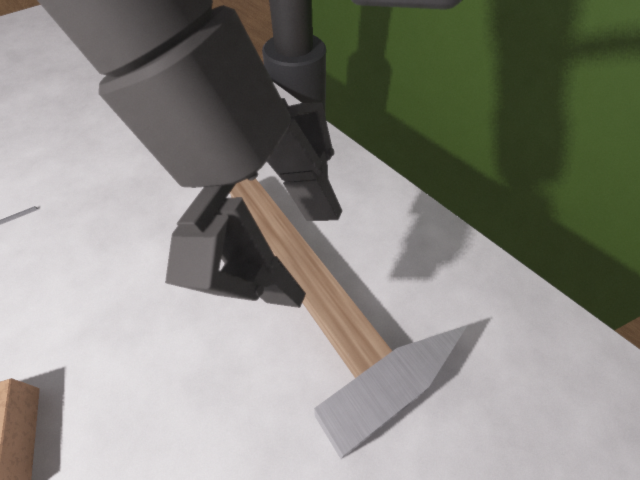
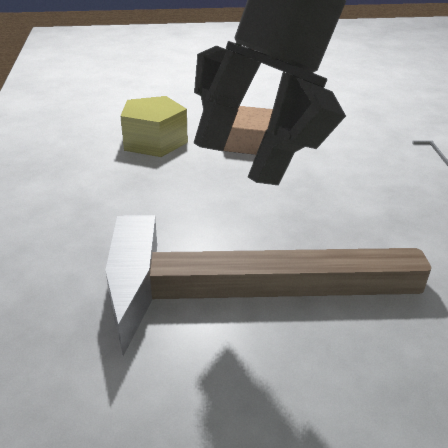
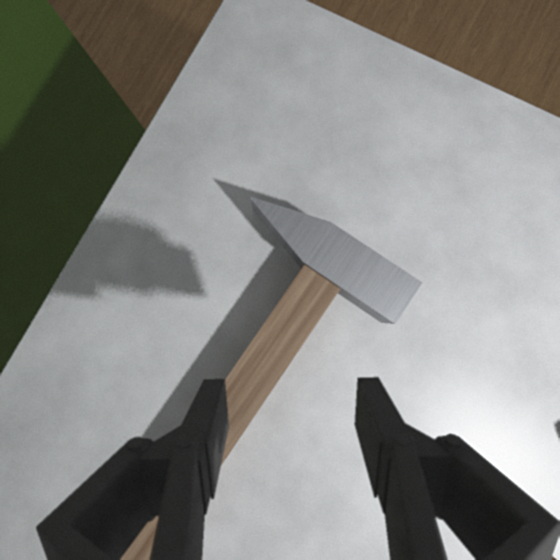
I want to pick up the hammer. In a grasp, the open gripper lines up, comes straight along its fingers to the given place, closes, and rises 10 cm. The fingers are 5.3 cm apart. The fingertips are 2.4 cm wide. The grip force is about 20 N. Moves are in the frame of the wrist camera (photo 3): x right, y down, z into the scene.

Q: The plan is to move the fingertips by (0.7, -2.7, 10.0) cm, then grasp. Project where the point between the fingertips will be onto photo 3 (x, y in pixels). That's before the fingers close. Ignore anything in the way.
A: (296, 312)

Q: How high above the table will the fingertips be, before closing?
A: 0.4 cm

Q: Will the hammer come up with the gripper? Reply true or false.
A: false

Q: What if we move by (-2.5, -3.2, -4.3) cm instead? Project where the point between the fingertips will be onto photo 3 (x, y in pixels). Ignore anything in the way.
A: (208, 343)

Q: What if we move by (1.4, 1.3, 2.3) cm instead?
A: (318, 410)

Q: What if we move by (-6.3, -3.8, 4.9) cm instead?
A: (176, 303)
